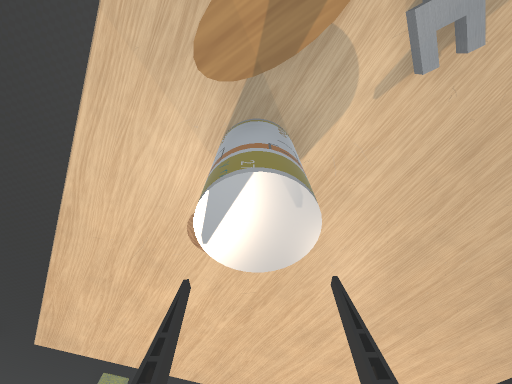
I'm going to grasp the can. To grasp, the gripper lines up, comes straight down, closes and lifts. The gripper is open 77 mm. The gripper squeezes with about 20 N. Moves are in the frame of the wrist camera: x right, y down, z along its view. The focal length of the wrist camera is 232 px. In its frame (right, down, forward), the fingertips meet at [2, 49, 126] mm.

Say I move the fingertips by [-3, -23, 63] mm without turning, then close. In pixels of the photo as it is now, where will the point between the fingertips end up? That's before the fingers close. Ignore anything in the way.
[255, 224]

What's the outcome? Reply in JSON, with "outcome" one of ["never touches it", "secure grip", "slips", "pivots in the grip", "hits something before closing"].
{"outcome": "slips"}

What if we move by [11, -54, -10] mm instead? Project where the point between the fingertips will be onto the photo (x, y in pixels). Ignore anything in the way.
[283, 182]

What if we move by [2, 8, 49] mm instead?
[262, 267]

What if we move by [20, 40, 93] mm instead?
[280, 286]
